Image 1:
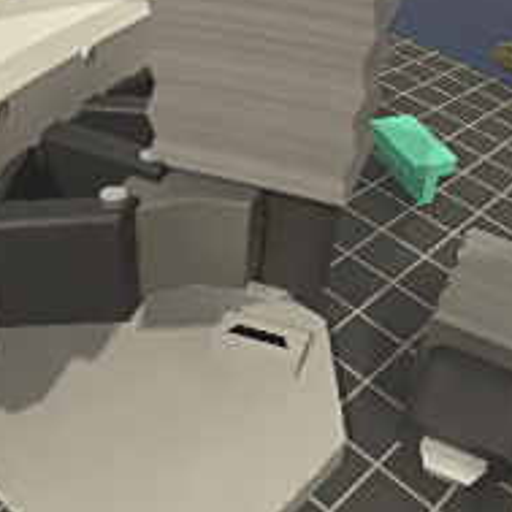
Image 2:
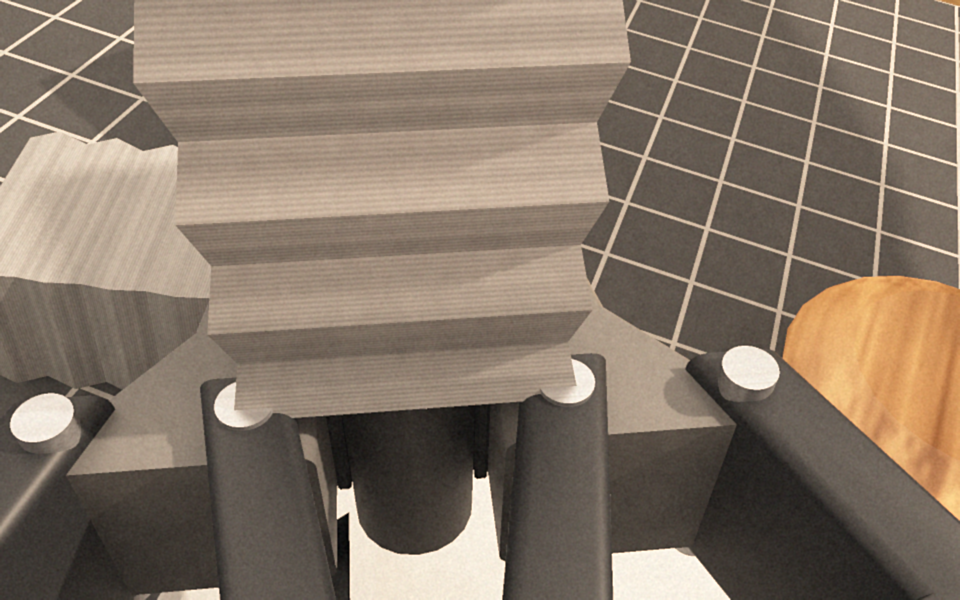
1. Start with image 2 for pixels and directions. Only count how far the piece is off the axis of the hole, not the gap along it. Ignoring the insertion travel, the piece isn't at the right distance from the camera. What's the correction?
Bring it closer to the camera.
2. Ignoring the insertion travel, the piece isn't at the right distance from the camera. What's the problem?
It's too far from the camera.
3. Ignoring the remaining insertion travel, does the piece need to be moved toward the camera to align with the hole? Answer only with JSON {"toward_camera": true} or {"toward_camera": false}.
{"toward_camera": true}
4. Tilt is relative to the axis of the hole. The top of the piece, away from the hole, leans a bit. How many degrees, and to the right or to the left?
6.0° to the left
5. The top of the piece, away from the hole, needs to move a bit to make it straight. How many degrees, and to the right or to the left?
6.0° to the right
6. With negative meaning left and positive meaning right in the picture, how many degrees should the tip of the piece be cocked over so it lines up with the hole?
-6.0°
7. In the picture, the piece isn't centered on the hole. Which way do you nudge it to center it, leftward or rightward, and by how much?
Leftward, 9 mm
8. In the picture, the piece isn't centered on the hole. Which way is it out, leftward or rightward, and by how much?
Rightward, 9 mm
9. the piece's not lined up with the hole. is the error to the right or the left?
to the right
